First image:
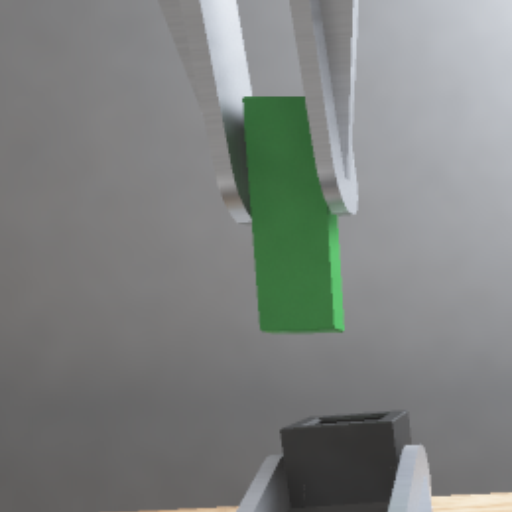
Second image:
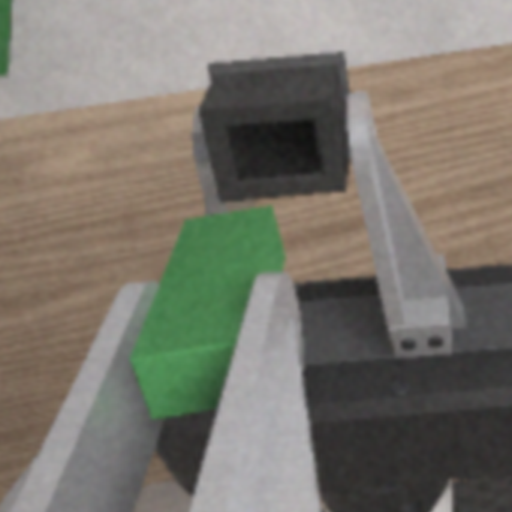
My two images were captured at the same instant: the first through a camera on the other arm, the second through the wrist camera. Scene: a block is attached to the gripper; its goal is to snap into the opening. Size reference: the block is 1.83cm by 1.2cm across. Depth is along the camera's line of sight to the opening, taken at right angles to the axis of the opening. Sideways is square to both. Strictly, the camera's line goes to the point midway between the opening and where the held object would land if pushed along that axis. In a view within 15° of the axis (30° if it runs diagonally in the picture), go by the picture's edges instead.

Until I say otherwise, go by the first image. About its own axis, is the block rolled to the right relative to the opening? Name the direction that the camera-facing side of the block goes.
yes

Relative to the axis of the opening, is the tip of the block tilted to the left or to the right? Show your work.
Tip at (303, 332)
50 mm back along its center line: (290, 128)
If it were straight, that would be at (276, 124)
The difference has a component of 13.0 px to the right
At about 4.27 px/mm, that's 13.0 / 4.27 = 3.0 mm
Its tail end leans asin(3.0 / 50) = 3° that way, so its tip points to the left
Answer: left

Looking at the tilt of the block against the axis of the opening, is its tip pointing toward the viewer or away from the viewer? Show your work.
If it were straight, the block would be seen about 91° from end-on
It's seen about 94° from end-on
Its tail end leans 94 - 91 = 3° away from the viewer, so its tip points toward the viewer
Answer: toward

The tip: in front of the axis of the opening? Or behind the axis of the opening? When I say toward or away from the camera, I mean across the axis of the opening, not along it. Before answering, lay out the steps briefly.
The first image: tip at (303, 332), opening at (347, 418)
The second image: tip at (236, 237), opening at (273, 152)
Let g be the gap along the axis, d the offset away from the first image's camera, and s the offset to the right in the first image
s ≈ -8.3 mm
In the first image it looks 23.3 mm out along the axis: 0.99 g + 0.11 d = 23.3
In the second image it looks 19.1 mm out along the axis: 0.44 g - 0.68 d - 0.59 s = 19.1
Solving: g = 24.1 mm, d = -5.3 mm
Answer: in front

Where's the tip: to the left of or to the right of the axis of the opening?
left

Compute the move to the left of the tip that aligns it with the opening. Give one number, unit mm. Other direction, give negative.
-8.3

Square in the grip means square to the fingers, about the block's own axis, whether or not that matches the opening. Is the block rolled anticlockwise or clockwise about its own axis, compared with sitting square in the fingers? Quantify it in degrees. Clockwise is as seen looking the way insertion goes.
4° anticlockwise
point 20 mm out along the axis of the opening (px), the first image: (338, 345)
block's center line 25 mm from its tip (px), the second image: (220, 293)
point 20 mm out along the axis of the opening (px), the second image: (262, 193)
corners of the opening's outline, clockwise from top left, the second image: (225, 129), (311, 122), (321, 174), (237, 182)
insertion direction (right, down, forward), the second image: [-0.05, -0.54, 0.84]
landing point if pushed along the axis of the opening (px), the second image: (252, 185)
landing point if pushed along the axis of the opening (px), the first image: (316, 424)

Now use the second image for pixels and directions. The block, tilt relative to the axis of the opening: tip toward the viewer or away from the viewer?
away
